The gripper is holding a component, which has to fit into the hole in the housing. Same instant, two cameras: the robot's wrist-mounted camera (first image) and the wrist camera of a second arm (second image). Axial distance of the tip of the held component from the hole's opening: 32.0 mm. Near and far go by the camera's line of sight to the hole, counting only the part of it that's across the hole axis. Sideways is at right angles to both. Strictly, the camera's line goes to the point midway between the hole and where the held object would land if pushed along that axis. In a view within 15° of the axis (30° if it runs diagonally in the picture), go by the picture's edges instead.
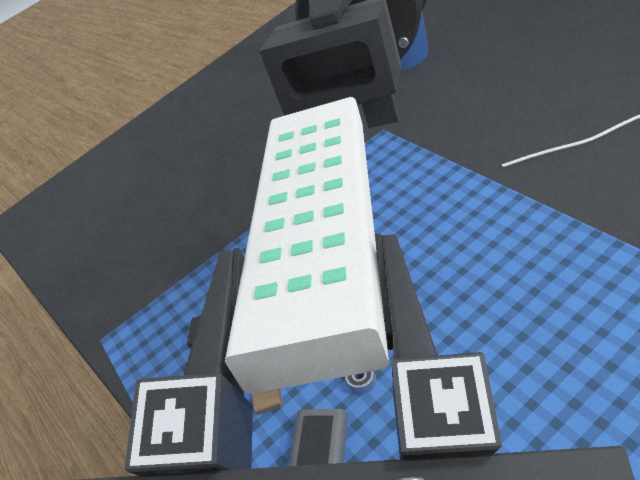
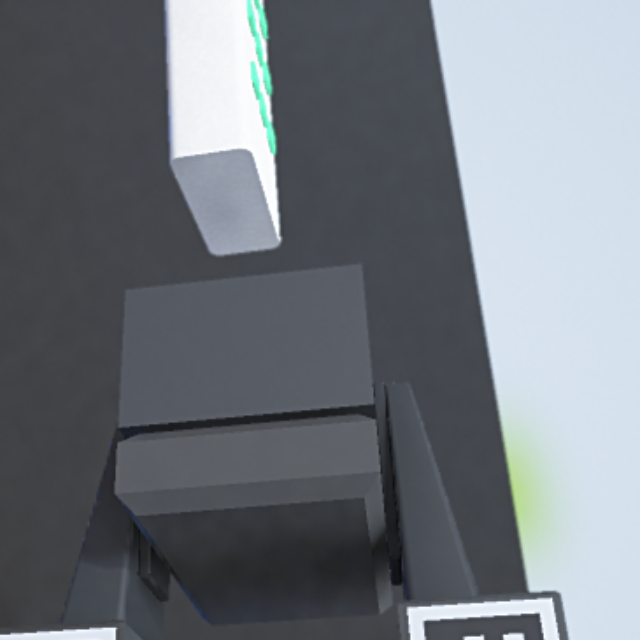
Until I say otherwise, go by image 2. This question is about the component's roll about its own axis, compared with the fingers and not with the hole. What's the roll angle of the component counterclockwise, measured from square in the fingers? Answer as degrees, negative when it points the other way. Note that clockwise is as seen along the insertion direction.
+10
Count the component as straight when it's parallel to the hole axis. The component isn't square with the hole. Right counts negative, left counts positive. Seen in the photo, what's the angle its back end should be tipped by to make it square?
-2°
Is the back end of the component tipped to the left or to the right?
left
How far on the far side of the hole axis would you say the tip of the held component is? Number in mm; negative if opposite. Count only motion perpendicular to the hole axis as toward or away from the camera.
+1
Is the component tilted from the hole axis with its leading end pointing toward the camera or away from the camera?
Away
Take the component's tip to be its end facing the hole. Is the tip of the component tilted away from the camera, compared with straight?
Yes
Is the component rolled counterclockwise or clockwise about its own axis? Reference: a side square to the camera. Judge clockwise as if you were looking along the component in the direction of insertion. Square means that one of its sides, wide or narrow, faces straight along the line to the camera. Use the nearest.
Clockwise
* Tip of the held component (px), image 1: (316, 124)
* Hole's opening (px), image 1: (327, 71)
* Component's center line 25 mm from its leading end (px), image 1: (314, 159)
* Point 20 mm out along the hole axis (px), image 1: (317, 94)
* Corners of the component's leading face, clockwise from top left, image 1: (268, 120), (354, 96), (363, 128), (280, 150)
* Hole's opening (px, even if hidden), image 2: (269, 376)
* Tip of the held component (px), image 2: (229, 207)
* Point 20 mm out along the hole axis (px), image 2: (265, 263)
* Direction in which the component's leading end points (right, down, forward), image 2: [0.06, 0.95, -0.31]
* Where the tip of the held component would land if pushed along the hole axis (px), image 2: (231, 380)
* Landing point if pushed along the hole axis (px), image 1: (331, 85)
